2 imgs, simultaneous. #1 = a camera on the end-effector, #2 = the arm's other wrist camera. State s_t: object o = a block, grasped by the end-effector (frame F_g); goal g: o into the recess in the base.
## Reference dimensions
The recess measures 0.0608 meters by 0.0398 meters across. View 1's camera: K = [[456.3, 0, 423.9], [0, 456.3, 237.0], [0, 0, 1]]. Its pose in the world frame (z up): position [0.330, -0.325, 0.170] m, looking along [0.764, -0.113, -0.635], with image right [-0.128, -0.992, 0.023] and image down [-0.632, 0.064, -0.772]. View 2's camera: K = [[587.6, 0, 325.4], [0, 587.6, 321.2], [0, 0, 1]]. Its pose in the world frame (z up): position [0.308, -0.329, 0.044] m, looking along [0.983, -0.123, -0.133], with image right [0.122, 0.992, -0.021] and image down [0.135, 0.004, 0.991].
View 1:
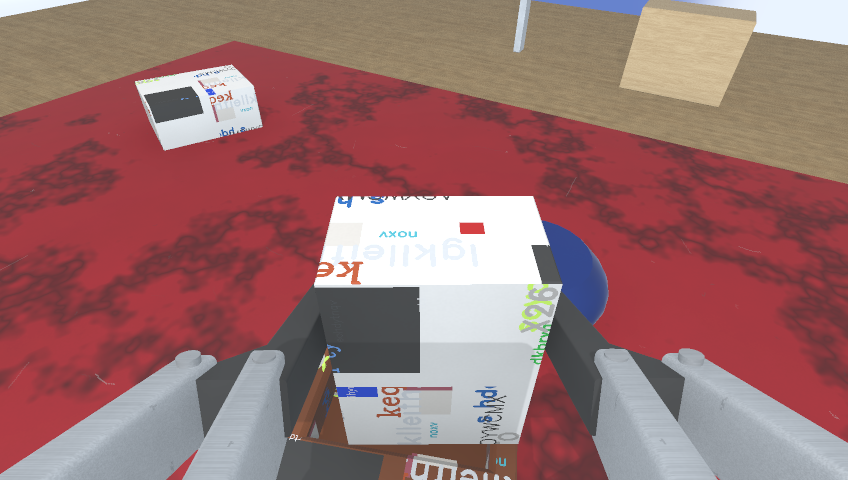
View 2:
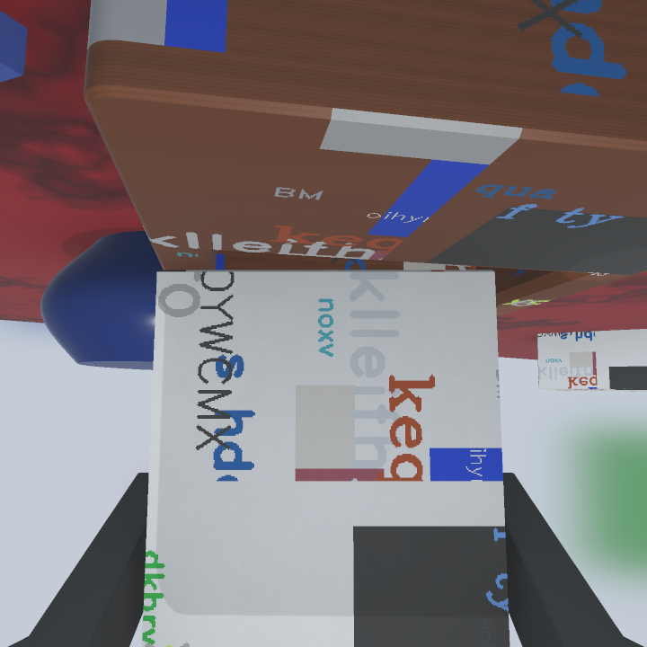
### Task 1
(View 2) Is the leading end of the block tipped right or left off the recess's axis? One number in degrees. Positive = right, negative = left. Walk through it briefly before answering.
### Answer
Leading end at (325, 289)
50 mm back along its center line: (325, 561)
If it were straight, that would be at (320, 561)
The difference has a component of 5.7 px right
At about 5.54 px/mm, that's 5.7 / 5.54 = 1.0 mm
Its back end leans asin(1.0 / 50) = 1° that way, so its leading end points left
=> -1
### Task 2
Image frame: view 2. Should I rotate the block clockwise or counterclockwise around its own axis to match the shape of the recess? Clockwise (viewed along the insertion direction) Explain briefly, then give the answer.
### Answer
Across its leading end, its midline runs from (182, 289) to (469, 289)
Matched to the recess, that would run from (178, 284) to (461, 293)
So it's rolled about 10° counterclockwise
=> clockwise
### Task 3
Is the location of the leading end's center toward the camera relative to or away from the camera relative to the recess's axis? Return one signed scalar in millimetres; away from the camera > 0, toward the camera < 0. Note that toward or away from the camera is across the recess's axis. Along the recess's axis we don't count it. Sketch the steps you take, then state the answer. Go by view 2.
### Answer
View 2: leading end at (325, 289), recess at (371, 287)
View 1: leading end at (432, 397), recess at (407, 395)
Let g be the gap along the axis, d the offset away from view 2's camera, and s the offset to the right in view 2
s ≈ -8.9 mm
In view 2 it looks 0.4 mm out along the axis: 0.98 g + 0.19 d + 0.01 s = 0.4
In view 1 it looks -0.9 mm out along the axis: 0.52 g + 0.85 d - 0.01 s = -0.9
Solving: g = 0.8 mm, d = -1.7 mm
=> -1.7
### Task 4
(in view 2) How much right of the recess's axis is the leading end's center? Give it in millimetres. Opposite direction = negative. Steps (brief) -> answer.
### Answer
Leading end at (325, 289), recess at (371, 287)
Gap along the axis ≈ 0.8 mm
Pushed straight in, it lands at (326, 285)
Its miss has a component of 46.0 px left
Scale that way ≈ 5.18 px/mm
Offset = 46.0 / 5.18 = 8.9 mm
=> -8.9
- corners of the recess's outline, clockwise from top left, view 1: (342, 338), (495, 361), (489, 466), (305, 433)
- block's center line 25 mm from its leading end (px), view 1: (433, 354)
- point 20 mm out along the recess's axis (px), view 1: (407, 361)
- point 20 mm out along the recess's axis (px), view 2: (370, 391)
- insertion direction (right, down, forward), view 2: [0.02, -0.99, 0.13]
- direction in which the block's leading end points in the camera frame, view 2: [0.00, -0.99, 0.14]
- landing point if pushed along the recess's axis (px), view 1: (432, 398)
